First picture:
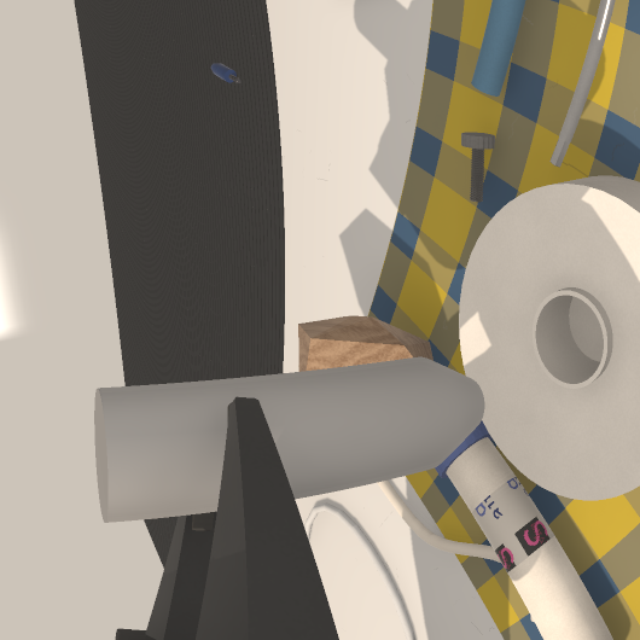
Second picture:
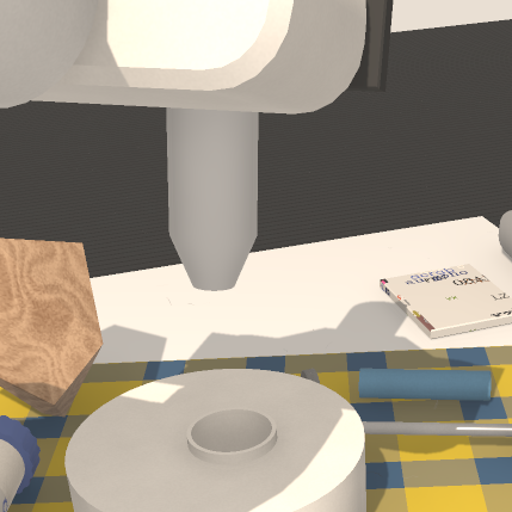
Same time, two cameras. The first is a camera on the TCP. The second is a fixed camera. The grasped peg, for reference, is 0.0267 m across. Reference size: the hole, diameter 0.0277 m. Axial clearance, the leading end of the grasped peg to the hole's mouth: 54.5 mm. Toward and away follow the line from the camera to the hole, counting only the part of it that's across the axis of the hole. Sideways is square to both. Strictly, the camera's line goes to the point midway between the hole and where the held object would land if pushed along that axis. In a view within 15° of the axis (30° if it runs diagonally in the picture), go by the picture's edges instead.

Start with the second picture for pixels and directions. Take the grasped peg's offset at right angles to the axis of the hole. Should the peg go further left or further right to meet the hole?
right

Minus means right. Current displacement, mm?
1 mm

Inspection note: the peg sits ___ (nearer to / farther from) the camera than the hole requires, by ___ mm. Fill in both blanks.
Nearer to, 2 mm

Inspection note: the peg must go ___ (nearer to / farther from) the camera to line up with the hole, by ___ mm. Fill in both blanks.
Farther from, 2 mm

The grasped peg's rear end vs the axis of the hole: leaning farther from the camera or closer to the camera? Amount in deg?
8° farther

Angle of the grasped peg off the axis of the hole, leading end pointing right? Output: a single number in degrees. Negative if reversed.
-5

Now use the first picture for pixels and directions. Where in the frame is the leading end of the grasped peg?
[467, 403]

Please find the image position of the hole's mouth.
[568, 340]

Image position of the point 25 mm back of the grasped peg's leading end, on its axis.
[391, 419]

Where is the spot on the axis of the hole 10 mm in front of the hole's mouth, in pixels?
[553, 348]

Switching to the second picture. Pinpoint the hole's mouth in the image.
[231, 430]

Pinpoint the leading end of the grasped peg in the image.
[213, 285]

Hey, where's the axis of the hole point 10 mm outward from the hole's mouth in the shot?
[229, 404]

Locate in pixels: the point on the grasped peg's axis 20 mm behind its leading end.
[213, 221]

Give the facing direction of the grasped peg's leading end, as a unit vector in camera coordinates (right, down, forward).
[-0.03, 0.92, 0.39]

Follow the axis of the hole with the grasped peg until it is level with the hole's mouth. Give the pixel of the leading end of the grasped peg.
[229, 433]

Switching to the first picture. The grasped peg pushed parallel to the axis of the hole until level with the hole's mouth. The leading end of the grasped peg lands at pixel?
[571, 346]

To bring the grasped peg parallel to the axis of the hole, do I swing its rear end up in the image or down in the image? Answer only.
down

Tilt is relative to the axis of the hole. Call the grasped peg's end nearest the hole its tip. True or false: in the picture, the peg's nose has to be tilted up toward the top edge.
True
